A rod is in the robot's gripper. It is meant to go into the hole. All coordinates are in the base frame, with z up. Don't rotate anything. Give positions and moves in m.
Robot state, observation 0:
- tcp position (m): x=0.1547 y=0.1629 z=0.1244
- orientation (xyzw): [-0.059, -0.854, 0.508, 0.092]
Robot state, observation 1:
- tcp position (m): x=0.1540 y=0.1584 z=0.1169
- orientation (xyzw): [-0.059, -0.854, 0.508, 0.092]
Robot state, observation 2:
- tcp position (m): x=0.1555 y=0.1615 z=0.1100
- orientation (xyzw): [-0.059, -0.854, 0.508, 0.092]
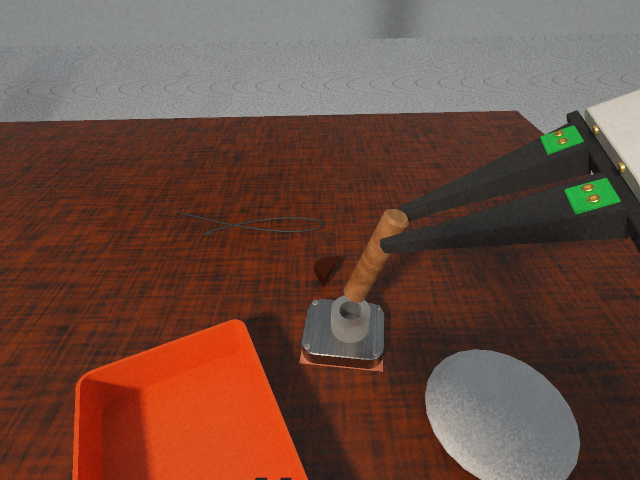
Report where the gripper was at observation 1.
x=0.1540 y=0.1584 z=0.1169
